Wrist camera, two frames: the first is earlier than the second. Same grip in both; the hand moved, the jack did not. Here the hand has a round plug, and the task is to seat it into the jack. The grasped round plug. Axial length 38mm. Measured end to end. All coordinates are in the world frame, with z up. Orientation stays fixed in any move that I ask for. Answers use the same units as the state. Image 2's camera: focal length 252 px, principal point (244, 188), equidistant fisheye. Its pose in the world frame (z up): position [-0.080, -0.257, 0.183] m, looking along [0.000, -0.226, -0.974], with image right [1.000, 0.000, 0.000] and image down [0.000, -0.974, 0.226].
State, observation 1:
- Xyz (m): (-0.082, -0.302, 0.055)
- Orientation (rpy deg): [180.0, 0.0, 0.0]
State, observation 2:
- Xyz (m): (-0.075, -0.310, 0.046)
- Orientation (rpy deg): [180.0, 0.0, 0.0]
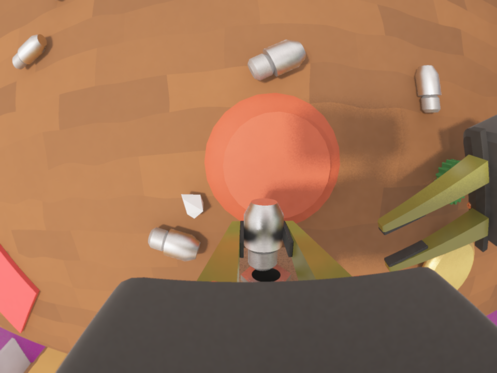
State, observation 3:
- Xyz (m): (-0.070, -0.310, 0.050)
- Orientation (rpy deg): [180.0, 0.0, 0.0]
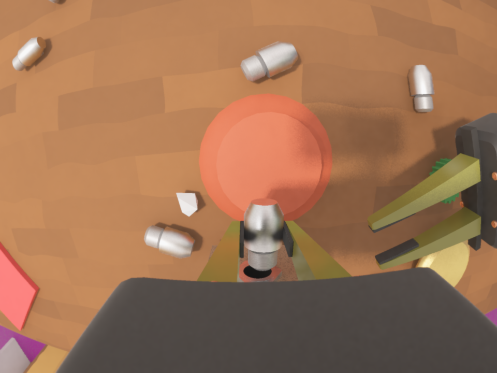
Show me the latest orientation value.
[180.0, 0.0, 0.0]
